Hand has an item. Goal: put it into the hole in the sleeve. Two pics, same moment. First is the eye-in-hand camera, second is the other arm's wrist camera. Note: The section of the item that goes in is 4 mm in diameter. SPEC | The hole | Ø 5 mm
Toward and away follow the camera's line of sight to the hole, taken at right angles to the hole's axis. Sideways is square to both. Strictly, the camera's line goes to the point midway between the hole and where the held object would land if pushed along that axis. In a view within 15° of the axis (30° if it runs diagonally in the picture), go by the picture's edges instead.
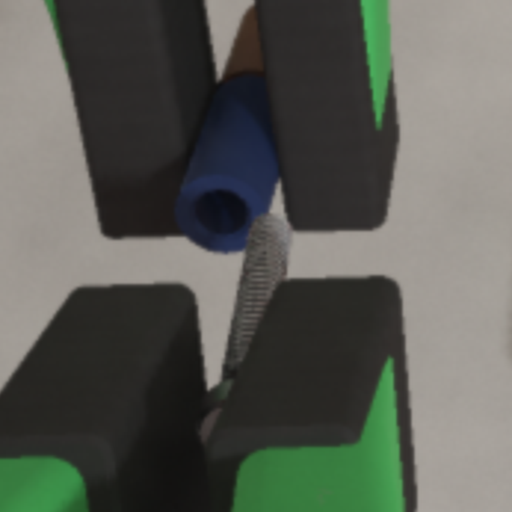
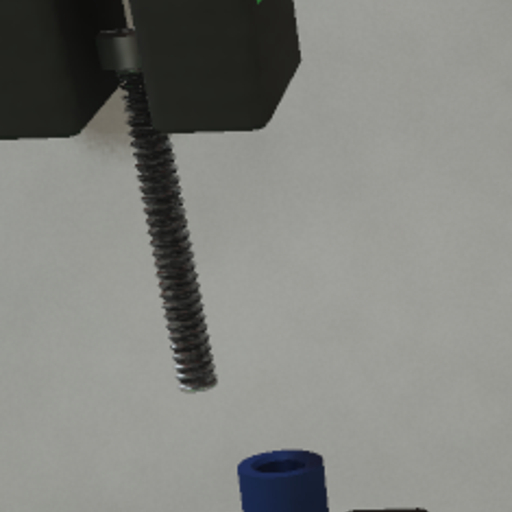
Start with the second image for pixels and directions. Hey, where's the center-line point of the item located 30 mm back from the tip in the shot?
(136,64)

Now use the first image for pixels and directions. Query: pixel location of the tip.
(271,231)

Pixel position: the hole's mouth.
(220,214)

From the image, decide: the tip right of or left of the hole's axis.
right

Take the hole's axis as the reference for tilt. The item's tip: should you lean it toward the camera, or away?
toward

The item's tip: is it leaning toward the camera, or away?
away

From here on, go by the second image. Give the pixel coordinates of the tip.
(198,387)

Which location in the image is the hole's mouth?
(280,463)

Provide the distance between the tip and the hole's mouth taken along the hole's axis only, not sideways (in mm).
9.1 mm

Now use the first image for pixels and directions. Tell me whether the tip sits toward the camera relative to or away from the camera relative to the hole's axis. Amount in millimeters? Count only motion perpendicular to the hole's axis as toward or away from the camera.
toward, 5.3 mm

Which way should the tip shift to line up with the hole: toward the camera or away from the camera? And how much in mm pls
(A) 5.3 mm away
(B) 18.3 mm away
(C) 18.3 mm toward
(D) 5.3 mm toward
A

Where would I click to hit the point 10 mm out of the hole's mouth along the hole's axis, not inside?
(204,268)

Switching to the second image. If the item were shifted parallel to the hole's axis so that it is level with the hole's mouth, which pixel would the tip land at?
(210,475)

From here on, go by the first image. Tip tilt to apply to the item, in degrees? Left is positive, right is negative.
-2°

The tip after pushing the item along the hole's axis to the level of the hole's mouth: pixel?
(283,183)
